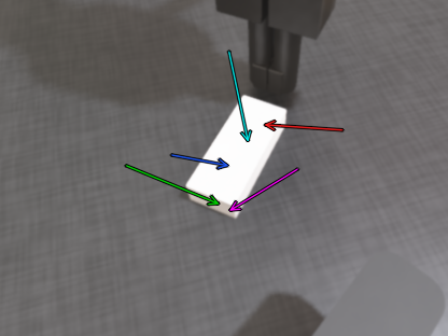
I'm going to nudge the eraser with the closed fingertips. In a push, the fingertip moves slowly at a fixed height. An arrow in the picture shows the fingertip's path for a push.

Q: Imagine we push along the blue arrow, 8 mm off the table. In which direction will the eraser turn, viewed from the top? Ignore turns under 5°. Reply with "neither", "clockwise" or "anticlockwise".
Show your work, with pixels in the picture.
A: The push goes from [171, 155] to [227, 165].
In the picture, it goes mostly right.
The center of mass is at [240, 153].
The push's line passes below the center of mass.
Pushing right, below the center of mass, turns it counterclockwise.
Answer: anticlockwise
